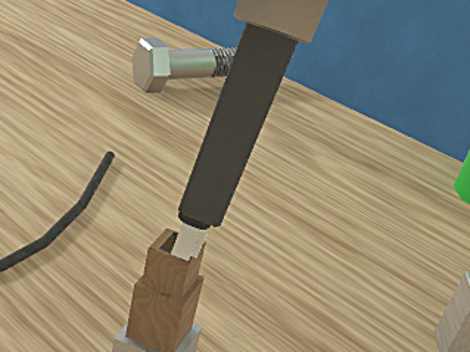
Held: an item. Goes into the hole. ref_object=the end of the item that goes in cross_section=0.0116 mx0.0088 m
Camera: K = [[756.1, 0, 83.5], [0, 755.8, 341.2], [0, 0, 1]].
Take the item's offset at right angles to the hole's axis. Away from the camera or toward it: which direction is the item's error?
Toward the camera.
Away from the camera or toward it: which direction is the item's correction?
Away from the camera.
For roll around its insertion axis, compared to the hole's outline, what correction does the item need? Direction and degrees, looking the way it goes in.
Clockwise 8.5°
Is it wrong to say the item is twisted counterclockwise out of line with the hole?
No
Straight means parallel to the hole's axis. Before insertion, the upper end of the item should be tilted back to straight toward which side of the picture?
Left
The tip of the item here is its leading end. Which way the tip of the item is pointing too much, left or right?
It points too much to the left.
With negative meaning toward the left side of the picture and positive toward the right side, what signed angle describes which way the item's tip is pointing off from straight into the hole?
-7.4°
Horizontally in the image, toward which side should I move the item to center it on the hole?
The left.
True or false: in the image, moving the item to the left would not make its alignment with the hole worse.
True
